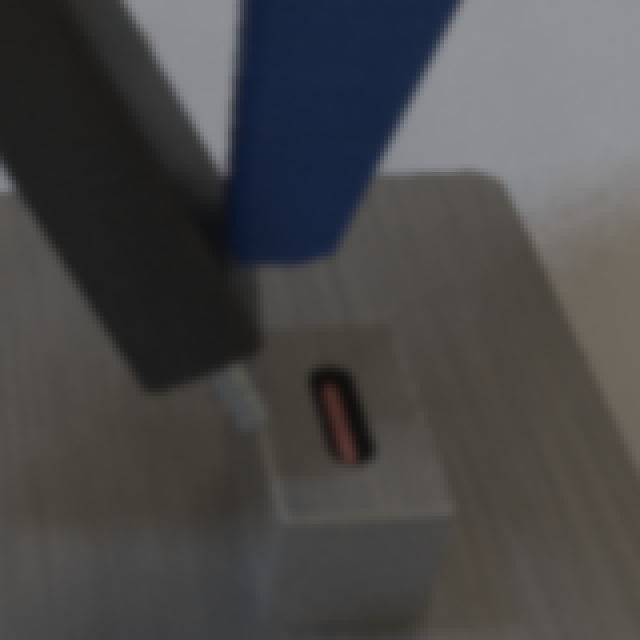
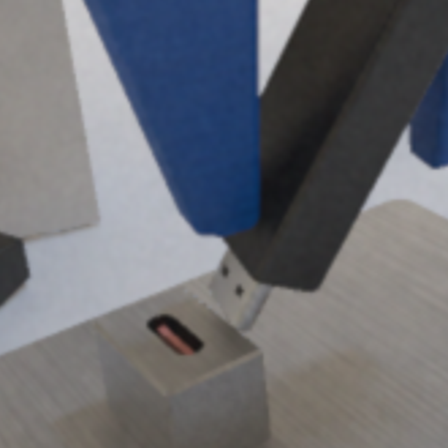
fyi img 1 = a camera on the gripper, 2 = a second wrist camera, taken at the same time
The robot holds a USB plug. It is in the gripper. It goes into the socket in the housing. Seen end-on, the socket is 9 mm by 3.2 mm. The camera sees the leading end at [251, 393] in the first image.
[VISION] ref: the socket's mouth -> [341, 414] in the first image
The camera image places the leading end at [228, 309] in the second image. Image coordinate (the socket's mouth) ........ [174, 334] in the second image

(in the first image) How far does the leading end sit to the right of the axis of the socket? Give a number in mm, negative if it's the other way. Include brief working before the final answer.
Leading end at [251, 393], socket at [341, 414]
Gap along the axis ≈ 1.1 mm
Pushed straight in, it lands at [250, 404]
Its miss has a component of 91.2 px left
Scale that way ≈ 15.5 px/mm
Offset = 91.2 / 15.5 = 5.9 mm
Answer: -5.9
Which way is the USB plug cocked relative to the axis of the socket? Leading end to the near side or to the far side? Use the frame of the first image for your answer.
near side
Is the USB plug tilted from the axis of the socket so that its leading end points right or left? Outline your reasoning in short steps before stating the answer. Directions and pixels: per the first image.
Leading end at [251, 393]
20 mm back along its center line: [108, 153]
If it were straight, that would be at [284, 150]
The difference has a component of 176.3 px left
At about 17.05 px/mm, that's 176.3 / 17.05 = 10.3 mm
Its top leans asin(10.3 / 20) = 31° that way, so its leading end points right
Answer: right
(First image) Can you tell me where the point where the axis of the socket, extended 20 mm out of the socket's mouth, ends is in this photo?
[385, 175]
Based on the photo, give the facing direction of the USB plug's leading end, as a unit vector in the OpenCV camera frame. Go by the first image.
[0.48, 0.76, 0.44]
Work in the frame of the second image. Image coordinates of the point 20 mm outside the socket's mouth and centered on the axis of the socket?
[148, 154]
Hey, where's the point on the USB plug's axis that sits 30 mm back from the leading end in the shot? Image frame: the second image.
[360, 53]
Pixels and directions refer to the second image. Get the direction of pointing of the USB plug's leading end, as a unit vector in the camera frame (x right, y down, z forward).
[-0.45, 0.85, 0.25]
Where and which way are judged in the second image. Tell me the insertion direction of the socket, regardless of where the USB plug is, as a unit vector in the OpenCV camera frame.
[0.06, 0.91, 0.41]
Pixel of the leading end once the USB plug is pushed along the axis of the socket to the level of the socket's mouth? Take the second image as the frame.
[229, 318]
